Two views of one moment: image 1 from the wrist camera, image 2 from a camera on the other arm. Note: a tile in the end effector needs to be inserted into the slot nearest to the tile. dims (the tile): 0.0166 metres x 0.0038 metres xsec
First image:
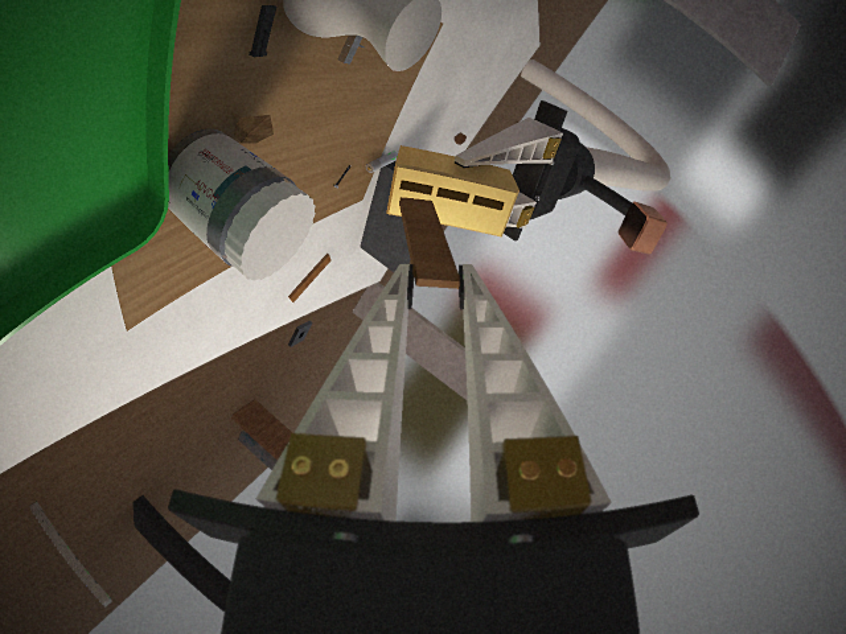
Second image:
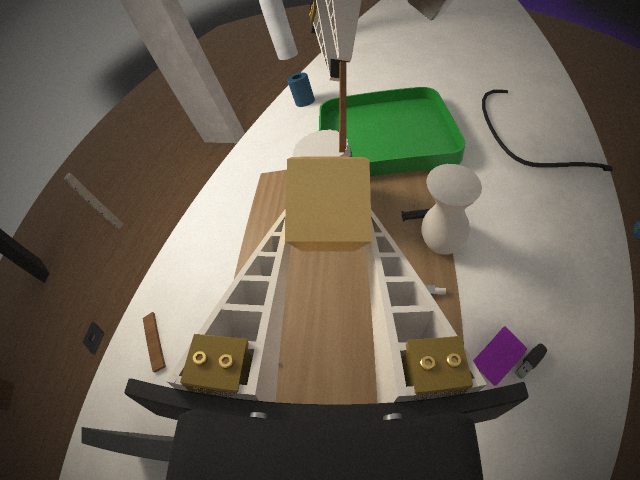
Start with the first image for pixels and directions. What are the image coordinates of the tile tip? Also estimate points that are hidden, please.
(415, 201)

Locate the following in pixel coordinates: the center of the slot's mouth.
(416, 187)

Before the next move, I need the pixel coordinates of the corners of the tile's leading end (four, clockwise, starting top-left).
(400, 196), (432, 200), (430, 207), (398, 203)

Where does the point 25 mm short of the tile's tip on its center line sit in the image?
(422, 226)

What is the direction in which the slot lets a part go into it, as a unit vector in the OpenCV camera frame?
[0.03, -0.68, 0.73]

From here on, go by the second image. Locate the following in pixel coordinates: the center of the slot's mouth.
(336, 191)

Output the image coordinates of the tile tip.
(342, 149)

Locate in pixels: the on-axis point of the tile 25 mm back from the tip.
(342, 113)

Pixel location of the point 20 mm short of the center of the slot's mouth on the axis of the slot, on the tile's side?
(335, 161)

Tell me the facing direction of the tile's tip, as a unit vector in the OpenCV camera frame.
[-0.02, 1.00, 0.08]

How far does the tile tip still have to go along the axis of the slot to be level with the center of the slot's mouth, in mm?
27.8 mm

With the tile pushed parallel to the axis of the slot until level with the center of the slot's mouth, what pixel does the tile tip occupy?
(343, 191)

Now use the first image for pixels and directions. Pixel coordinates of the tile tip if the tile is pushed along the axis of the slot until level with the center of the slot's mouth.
(417, 181)

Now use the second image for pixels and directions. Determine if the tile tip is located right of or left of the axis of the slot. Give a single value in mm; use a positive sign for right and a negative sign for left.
4.2

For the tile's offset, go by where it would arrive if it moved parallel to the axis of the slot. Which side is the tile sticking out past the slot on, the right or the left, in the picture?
right

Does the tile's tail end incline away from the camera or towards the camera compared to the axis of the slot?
Towards

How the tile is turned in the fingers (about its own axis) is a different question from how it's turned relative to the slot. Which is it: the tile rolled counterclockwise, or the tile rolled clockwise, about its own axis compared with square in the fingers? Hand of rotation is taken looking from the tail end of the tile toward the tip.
Clockwise

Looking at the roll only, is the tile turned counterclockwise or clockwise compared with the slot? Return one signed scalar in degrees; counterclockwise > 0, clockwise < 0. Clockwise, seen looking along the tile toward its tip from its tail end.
0
